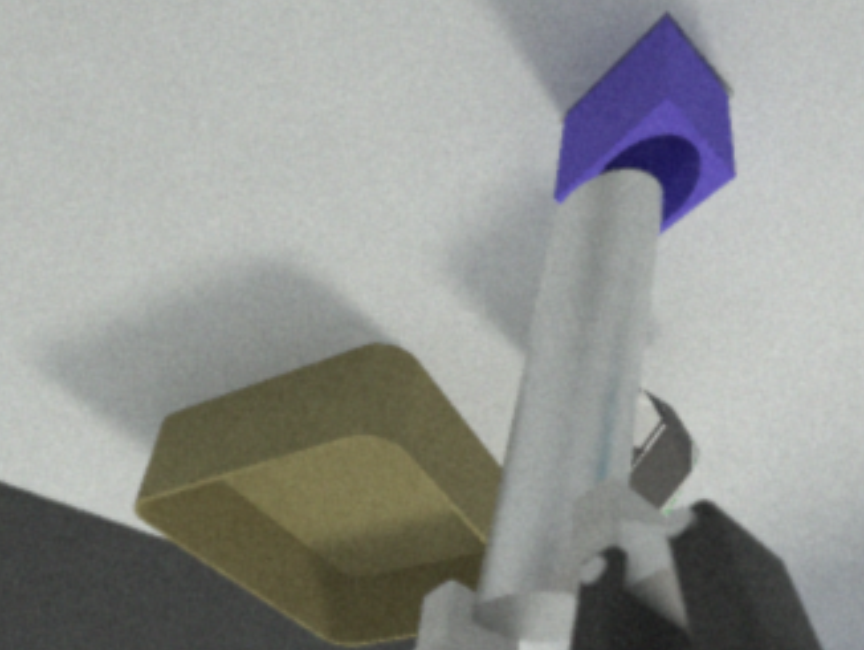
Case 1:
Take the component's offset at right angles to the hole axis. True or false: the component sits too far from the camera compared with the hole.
False
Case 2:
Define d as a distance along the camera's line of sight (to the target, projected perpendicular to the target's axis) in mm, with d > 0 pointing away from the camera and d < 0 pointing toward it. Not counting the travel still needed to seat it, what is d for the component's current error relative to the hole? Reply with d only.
-8.8
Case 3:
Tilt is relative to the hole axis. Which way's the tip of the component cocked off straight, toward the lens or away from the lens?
Toward
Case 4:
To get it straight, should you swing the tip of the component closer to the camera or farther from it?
farther
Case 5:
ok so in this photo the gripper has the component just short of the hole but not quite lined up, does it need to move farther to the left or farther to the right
farther to the right
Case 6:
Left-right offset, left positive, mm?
8.6 mm
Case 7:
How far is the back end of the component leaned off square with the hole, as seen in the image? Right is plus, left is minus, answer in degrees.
-4°
